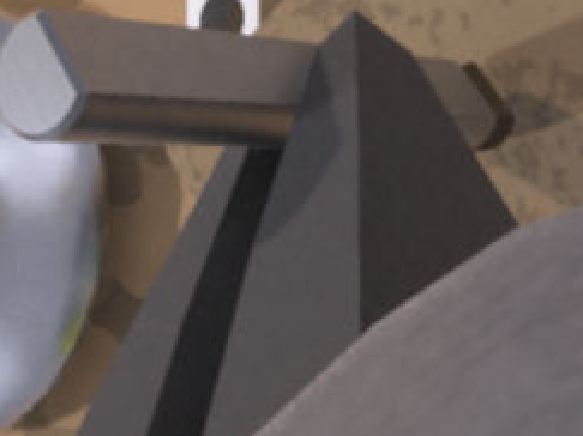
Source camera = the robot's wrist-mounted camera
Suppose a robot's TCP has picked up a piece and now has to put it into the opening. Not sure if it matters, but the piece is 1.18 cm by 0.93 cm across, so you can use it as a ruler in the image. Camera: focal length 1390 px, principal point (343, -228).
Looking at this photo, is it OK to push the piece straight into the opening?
Yes. It's lined up and straight, so push it straight in.
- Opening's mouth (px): (477, 106)
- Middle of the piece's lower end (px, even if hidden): (462, 105)
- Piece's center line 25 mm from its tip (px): (363, 98)
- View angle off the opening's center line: 28 degrees
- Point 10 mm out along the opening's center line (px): (442, 103)
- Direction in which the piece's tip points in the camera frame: [0.54, 0.23, 0.81]
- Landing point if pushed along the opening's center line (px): (477, 106)
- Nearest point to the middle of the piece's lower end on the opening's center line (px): (461, 105)
